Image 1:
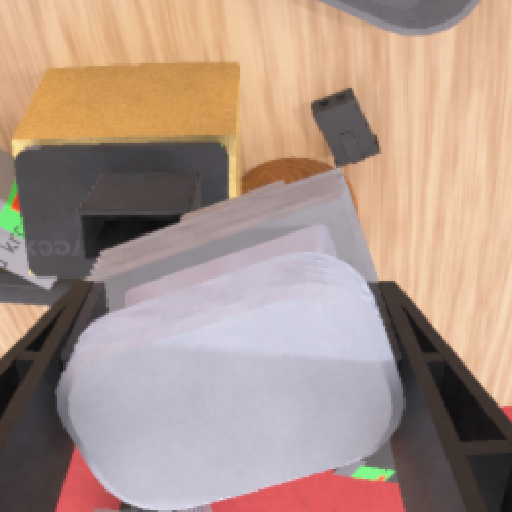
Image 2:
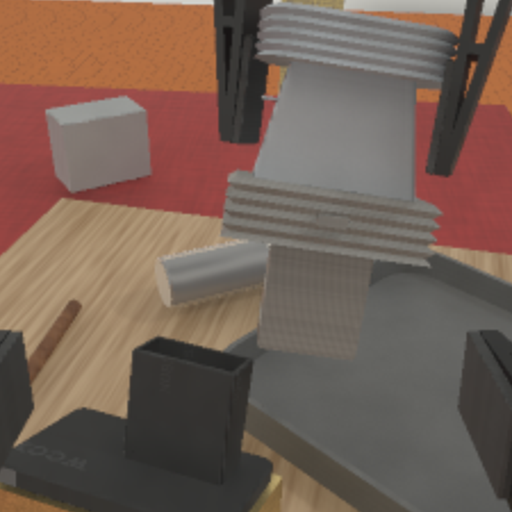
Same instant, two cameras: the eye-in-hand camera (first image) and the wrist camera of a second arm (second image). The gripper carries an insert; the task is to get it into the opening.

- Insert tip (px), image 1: (240, 217)
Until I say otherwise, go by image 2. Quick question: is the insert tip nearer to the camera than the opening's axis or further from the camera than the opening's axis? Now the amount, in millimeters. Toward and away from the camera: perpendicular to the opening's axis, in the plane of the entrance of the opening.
Nearer, 0.8 mm
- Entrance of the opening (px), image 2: (194, 353)
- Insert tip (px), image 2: (304, 348)
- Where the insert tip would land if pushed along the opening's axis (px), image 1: (240, 208)
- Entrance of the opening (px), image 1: (133, 237)
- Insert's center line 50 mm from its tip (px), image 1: (234, 320)
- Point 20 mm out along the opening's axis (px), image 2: (203, 276)
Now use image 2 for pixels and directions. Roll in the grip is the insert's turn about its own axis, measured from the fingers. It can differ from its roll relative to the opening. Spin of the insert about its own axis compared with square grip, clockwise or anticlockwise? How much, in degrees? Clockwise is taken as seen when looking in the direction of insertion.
Anticlockwise, 20°
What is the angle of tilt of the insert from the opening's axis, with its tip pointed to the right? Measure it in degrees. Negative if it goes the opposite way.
-1
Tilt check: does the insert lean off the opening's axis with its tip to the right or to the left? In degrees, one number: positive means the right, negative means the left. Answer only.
-1
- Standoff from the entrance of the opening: 5.6 mm
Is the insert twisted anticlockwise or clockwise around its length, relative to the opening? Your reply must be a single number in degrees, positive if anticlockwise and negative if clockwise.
20
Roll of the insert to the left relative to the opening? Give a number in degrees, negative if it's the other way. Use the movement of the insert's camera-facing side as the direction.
-20
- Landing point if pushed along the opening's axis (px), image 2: (300, 369)
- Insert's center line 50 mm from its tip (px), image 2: (339, 143)
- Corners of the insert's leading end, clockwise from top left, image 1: (185, 214), (280, 180), (294, 219), (201, 252)
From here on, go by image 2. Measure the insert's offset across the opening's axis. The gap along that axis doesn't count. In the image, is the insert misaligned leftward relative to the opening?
No
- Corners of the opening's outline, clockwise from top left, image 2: (138, 348), (159, 337), (248, 358), (232, 372)
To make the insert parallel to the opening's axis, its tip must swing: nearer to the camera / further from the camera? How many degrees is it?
Further, 1°
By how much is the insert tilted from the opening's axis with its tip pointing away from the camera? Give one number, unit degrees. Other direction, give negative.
-1
